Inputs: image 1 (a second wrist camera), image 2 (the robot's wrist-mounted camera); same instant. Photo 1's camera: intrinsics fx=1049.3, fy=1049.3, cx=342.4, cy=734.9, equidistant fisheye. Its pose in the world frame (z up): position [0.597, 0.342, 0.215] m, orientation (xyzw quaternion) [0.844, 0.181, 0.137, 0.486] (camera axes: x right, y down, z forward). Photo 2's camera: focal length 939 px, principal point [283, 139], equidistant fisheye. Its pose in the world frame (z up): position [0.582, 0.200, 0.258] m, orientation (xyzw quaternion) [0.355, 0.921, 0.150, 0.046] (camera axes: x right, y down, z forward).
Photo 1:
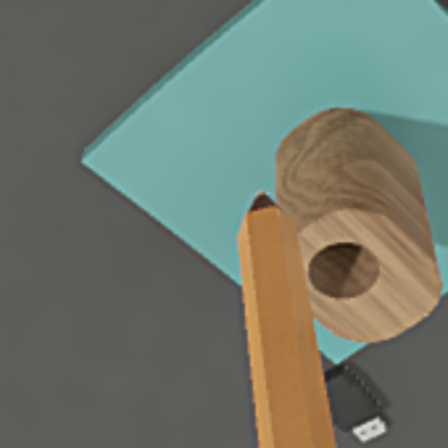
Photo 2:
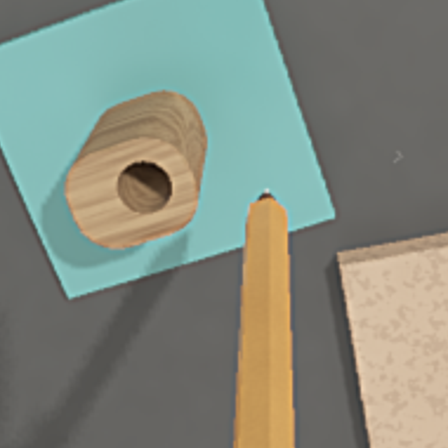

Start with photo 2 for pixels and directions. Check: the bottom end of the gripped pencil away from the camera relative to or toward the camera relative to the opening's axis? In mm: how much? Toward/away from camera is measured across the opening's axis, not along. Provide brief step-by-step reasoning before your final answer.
Photo 2: leading end at [266, 191], opening at [144, 187]
Photo 1: leading end at [261, 191], opening at [343, 271]
Let g be the gap along the axis, d the offset away from photo 2's camera, and s the offset to the right in photo 2
s ≈ 28.2 mm
In photo 2 it looks -7.6 mm out along the axis: 0.38 g + 0.91 d - 0.15 s = -7.6
In photo 1 it looks -14.9 mm out along the axis: 0.58 g - 0.11 d - 0.81 s = -14.9
Solving: g = 12.0 mm, d = -8.7 mm
=> toward, 8.7 mm
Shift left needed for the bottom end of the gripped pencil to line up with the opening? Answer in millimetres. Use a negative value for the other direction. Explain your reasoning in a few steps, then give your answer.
Leading end at [266, 191], opening at [144, 187]
Gap along the axis ≈ 12.0 mm
Pushed straight in, it lands at [266, 173]
Its miss has a component of 118.3 px right
Scale that way ≈ 4.2 px/mm
Offset = 118.3 / 4.2 = 28.2 mm
=> 28.2
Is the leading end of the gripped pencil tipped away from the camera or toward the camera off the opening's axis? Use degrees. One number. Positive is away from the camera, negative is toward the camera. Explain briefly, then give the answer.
If it were straight, the gripped pencil would be seen about 21° from end-on
It's seen about 25° from end-on
Its back end leans 25 - 21 = 4° away from the camera, so its leading end points toward the camera
=> -4
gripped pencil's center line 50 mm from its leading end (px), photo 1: [288, 380]
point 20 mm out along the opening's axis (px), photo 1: [350, 335]
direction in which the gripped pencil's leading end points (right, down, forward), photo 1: [-0.13, -0.86, 0.50]
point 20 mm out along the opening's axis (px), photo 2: [134, 220]
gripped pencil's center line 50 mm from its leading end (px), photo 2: [265, 311]
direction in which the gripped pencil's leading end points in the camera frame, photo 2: [-0.01, -0.38, 0.93]
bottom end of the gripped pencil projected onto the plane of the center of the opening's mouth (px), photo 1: [261, 157]
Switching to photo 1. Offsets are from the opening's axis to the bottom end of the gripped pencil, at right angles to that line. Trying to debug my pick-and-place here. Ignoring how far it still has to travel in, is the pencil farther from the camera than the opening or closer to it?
Closer
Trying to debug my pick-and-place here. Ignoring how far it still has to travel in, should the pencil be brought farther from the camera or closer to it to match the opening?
Farther
